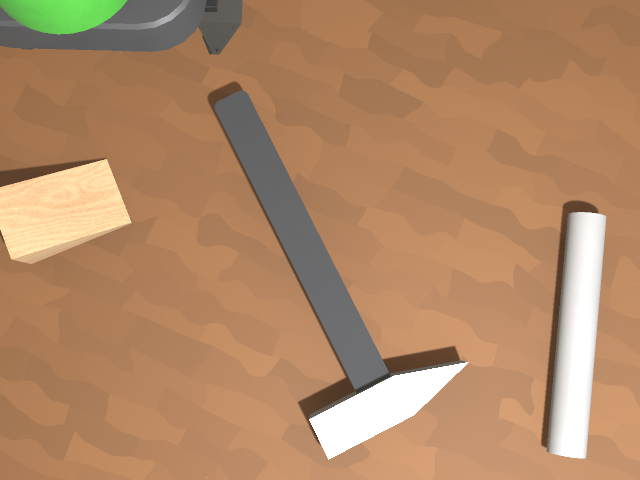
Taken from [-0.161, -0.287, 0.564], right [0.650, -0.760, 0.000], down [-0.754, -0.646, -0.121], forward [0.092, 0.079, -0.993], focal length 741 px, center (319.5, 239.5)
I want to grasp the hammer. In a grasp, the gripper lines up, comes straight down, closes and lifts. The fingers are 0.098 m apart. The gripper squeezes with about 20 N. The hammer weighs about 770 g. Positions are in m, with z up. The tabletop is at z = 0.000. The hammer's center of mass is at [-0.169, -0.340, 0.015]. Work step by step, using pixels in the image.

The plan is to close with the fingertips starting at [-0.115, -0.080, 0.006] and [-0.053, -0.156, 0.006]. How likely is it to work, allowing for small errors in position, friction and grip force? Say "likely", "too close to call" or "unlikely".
Open fingertips: [155, 109] and [282, 112]
Their height above the table: 0.006 m
Way in: clear.
The fingers overlap it by 0.017 m from their tips.
They meet a corner or a slope.
That's too steep for friction to hold.
Answer: unlikely
